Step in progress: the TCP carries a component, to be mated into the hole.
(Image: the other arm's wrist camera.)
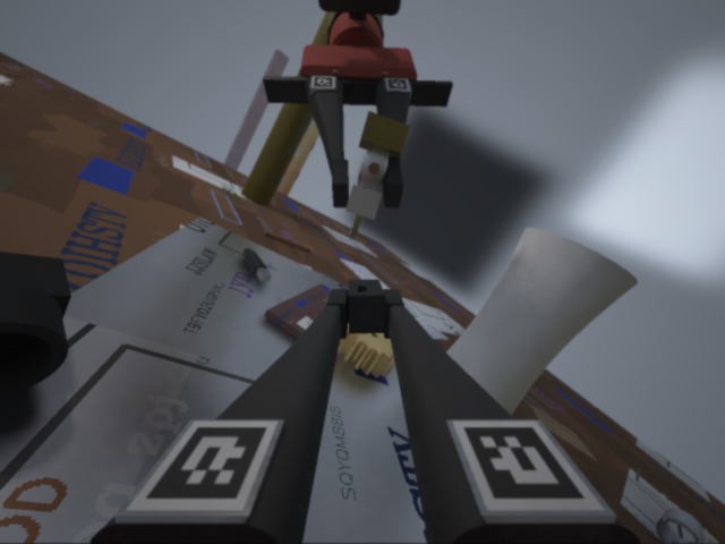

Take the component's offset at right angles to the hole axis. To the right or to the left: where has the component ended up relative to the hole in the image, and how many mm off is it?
To the left, 5 mm

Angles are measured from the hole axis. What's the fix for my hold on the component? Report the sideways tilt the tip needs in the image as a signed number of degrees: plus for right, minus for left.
17°

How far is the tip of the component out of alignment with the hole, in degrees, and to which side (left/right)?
17 degrees, left

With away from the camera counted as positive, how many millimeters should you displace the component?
-37 mm
